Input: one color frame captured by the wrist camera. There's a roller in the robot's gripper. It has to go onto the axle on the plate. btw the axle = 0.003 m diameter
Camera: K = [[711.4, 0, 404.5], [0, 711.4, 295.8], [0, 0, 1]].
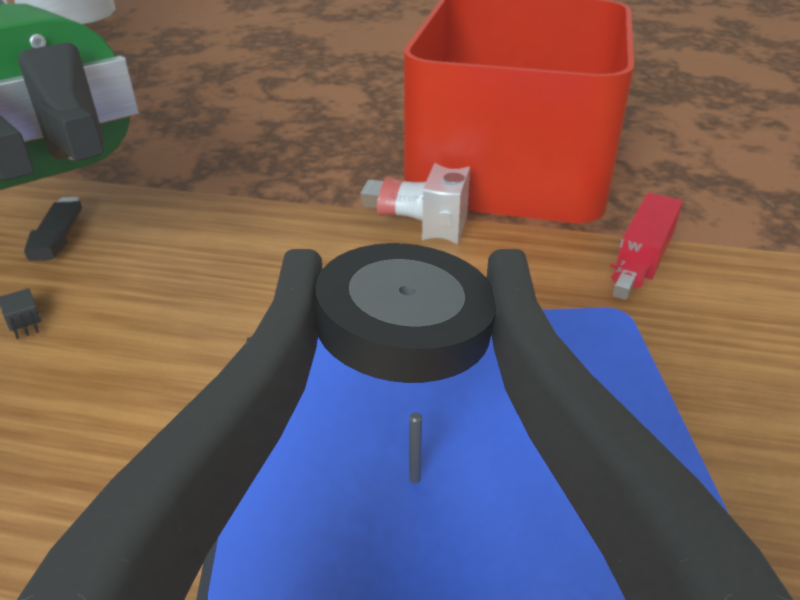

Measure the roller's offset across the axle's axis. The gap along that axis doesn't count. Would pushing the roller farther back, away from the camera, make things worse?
No
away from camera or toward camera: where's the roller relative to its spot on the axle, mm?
toward camera, 1 mm
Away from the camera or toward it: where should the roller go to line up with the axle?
Away from it
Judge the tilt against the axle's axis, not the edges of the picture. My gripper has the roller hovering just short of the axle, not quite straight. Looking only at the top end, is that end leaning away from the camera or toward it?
Away from the camera.
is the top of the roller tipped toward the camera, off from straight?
no
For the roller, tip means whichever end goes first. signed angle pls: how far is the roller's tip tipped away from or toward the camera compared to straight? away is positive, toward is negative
-2°
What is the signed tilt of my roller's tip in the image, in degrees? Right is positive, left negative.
-6°
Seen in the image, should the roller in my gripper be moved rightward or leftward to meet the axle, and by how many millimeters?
Rightward, 3 mm
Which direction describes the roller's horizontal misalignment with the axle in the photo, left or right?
Left
